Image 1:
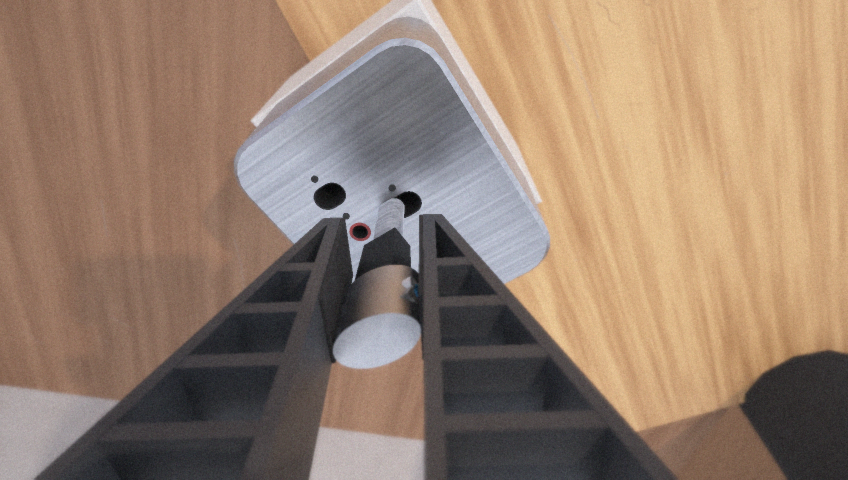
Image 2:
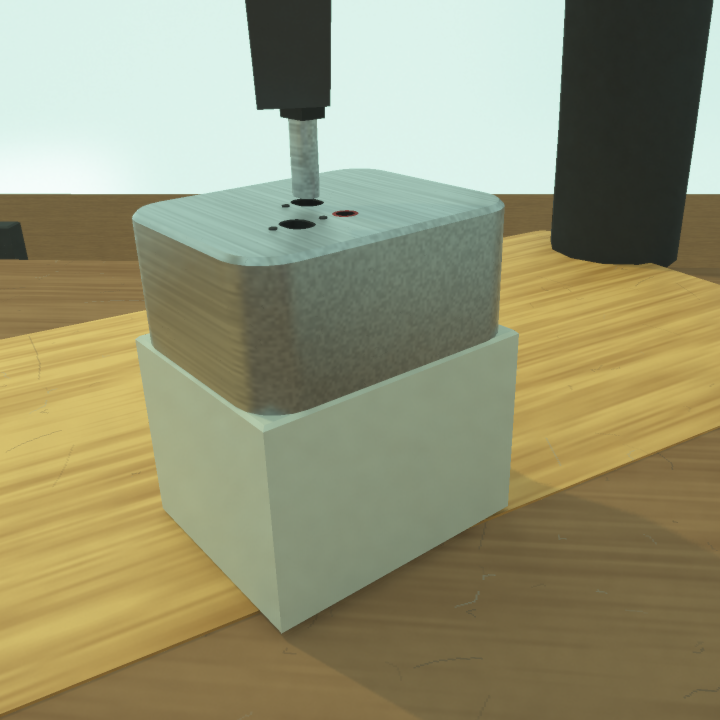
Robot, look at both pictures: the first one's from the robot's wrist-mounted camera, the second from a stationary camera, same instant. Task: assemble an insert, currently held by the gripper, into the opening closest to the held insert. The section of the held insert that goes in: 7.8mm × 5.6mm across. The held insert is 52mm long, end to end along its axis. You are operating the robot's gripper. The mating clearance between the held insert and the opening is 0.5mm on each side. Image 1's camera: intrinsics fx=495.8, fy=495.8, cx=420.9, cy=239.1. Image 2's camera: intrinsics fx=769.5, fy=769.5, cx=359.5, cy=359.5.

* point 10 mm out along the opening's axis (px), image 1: [404, 222]
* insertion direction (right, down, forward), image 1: [0.00, -0.53, 0.85]
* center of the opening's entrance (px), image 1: [405, 204]
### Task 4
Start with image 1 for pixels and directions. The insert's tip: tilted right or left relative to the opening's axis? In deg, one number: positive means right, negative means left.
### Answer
0
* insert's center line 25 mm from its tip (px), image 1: [385, 260]
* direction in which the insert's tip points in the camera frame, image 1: [0.00, -0.54, 0.84]
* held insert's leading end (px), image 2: [306, 195]
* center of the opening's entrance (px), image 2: [307, 202]
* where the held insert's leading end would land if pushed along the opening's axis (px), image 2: [306, 206]
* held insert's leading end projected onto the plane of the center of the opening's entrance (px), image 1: [391, 204]
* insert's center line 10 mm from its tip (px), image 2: [304, 154]
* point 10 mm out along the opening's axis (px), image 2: [304, 162]
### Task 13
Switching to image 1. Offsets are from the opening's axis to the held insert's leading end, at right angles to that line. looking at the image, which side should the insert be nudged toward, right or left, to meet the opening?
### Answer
right
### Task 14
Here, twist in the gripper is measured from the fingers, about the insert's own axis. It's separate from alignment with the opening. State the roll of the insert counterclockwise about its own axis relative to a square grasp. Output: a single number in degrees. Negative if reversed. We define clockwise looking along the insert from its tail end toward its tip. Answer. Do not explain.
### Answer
31
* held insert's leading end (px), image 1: [391, 208]
